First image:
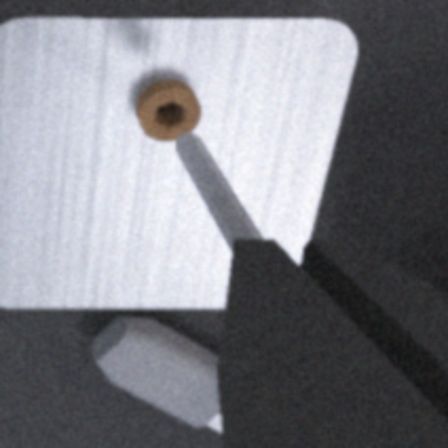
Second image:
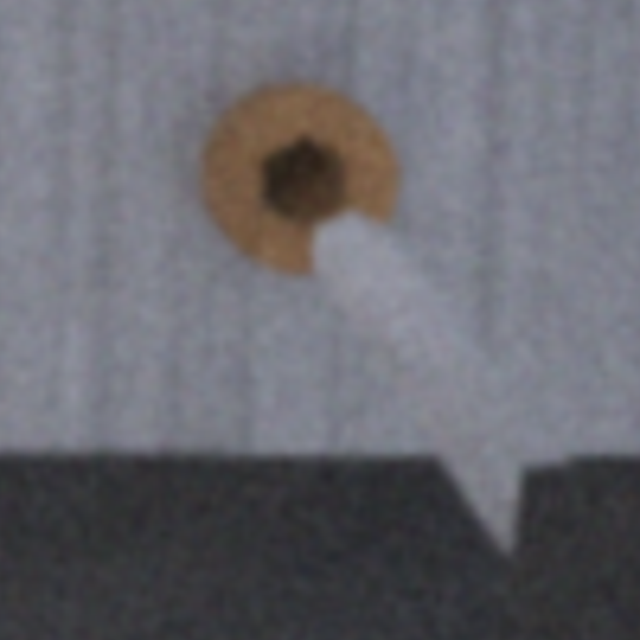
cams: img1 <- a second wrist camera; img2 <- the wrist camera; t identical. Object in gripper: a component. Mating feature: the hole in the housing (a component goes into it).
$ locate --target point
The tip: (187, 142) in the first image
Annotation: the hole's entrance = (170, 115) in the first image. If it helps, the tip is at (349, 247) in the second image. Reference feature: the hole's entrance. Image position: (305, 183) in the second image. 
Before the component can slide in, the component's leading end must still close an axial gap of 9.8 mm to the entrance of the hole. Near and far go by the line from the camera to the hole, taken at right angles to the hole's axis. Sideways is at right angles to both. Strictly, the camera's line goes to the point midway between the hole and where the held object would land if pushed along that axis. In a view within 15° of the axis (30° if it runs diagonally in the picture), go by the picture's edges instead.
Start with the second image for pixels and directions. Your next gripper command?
Tilt the component's rear end 8 degrees up in the image, pivoting on its tip. Shift the component 1 mm up in the image. Then slide it straight in.
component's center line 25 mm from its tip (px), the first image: (235, 225)
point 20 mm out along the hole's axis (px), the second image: (413, 273)
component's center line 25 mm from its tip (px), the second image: (509, 469)
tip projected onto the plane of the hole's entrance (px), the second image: (300, 205)
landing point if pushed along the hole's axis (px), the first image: (172, 109)
